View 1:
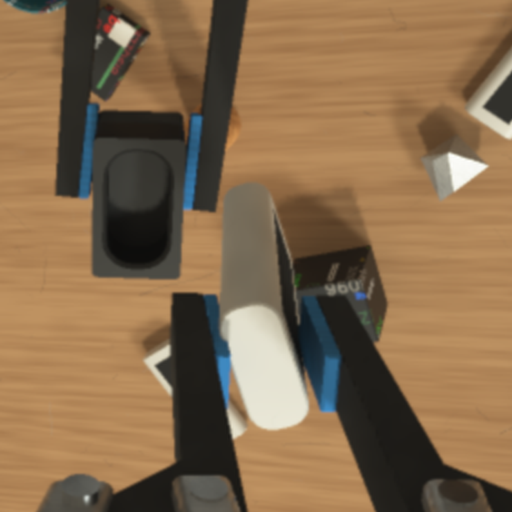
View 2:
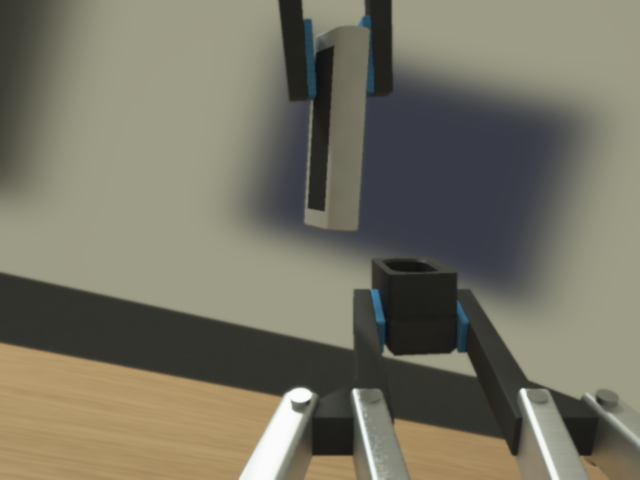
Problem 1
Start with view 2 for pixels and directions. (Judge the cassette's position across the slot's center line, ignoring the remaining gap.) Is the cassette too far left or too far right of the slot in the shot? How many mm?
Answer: Left, 24.4 mm
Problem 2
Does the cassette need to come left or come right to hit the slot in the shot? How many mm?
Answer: Right, 24.4 mm
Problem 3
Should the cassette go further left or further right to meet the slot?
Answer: right
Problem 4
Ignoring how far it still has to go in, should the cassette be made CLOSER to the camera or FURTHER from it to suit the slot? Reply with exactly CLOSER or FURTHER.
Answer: FURTHER
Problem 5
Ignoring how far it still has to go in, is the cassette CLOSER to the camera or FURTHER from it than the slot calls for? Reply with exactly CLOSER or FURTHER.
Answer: CLOSER
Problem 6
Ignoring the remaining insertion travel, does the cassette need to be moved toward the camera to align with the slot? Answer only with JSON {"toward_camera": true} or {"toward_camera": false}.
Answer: {"toward_camera": false}
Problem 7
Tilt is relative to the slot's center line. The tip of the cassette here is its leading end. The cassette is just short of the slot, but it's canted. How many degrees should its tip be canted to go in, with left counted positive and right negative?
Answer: -4°
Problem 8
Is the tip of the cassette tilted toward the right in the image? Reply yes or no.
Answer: no
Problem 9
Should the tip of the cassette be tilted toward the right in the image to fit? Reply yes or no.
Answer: yes
